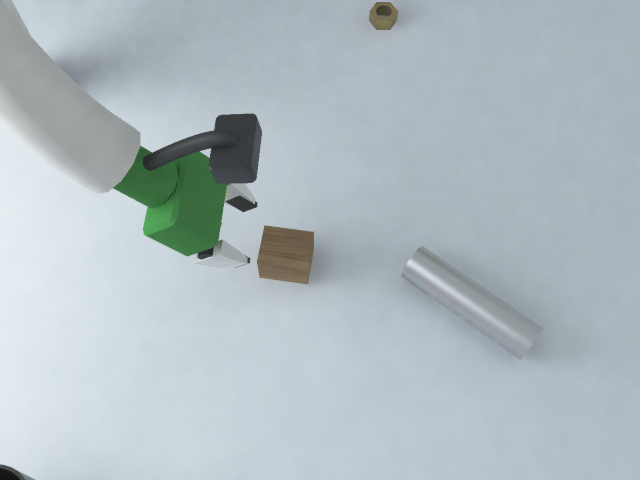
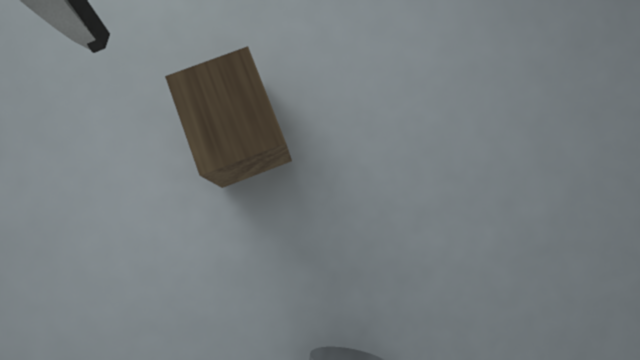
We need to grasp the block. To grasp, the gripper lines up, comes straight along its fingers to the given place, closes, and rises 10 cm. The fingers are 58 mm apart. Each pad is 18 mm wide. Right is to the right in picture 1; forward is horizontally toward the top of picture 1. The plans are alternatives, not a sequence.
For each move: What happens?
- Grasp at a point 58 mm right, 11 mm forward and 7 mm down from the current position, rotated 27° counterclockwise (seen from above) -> The fingers miss it, and close on air.
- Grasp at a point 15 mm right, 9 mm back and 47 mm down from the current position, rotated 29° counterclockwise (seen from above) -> It slips out as the fingers close.
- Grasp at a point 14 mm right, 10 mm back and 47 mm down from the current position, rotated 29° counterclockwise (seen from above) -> It slips out as the fingers close.
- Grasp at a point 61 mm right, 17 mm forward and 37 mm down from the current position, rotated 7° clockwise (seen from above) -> A finger hits the block on the way in.
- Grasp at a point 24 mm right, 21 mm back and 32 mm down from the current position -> A finger hits the block on the way in.
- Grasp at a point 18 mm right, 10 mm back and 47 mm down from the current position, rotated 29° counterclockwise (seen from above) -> It slips out as the fingers close.
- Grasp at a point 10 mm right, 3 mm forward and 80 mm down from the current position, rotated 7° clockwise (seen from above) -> A finger hits the table on the way in.
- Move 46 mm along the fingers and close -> It's held firmly, and lifts cleanly.
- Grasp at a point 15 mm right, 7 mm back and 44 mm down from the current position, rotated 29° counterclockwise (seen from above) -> It slips out as the fingers close.
